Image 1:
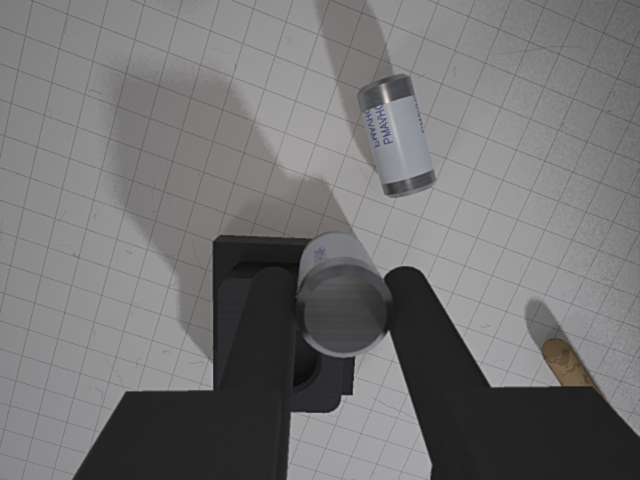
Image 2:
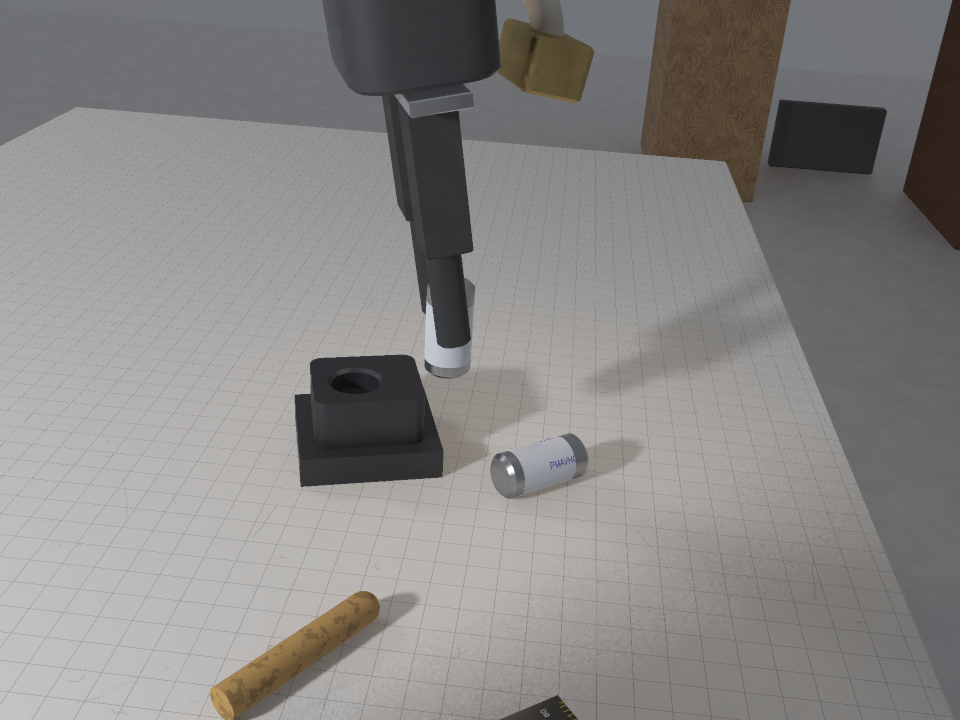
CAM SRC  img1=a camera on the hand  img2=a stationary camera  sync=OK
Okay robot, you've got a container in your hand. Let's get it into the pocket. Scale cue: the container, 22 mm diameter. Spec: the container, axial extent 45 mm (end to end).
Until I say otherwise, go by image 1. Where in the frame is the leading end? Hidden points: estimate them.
(334, 262)
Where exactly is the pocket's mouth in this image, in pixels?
(286, 362)
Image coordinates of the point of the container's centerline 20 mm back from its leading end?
(338, 281)
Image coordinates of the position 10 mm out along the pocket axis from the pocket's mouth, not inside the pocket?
(284, 376)
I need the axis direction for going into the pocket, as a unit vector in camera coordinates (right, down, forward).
[-0.02, -0.20, 0.98]
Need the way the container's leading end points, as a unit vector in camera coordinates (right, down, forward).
[-0.02, -0.20, 0.98]
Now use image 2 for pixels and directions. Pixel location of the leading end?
(447, 369)
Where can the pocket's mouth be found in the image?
(355, 380)
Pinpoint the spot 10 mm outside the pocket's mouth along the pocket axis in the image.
(355, 362)
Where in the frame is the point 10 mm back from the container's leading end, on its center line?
(448, 351)
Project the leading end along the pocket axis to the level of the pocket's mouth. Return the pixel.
(446, 391)
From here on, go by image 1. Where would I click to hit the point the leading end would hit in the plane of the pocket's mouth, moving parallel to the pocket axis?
(332, 254)
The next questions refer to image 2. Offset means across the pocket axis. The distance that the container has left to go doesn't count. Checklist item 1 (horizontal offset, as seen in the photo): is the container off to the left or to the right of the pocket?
Right
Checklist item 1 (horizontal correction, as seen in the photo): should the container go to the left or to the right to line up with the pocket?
Left
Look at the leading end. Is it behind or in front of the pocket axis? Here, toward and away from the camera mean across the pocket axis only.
in front
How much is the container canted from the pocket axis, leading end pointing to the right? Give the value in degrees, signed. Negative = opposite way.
0
